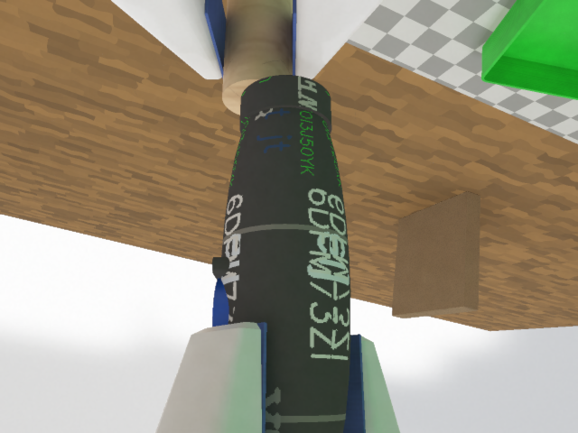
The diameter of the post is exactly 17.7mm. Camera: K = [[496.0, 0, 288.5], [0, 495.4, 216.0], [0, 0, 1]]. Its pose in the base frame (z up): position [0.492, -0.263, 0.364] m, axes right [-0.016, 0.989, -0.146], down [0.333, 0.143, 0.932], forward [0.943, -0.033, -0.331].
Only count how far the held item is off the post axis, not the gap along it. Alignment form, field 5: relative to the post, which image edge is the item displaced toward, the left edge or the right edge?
Right edge
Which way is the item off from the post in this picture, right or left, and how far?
Right, 7.1 mm
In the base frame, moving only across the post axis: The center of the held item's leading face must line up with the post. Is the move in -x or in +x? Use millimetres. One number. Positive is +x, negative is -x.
-0.1
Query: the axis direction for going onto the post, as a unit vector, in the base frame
[0.00, -0.15, -0.99]
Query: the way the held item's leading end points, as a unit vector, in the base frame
[0.00, -0.15, -0.99]
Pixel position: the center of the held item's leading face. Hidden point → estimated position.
(285, 101)
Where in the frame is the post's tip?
(257, 100)
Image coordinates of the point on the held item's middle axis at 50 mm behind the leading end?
(285, 299)
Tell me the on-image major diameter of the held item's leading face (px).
90 px
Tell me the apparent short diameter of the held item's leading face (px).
50 px
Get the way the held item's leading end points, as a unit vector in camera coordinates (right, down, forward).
[0.00, -0.94, 0.33]
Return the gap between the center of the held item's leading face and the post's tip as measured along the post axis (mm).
0.2 mm
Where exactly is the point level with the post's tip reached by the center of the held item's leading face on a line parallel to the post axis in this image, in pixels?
(285, 100)
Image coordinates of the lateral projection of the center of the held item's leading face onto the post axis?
(257, 100)
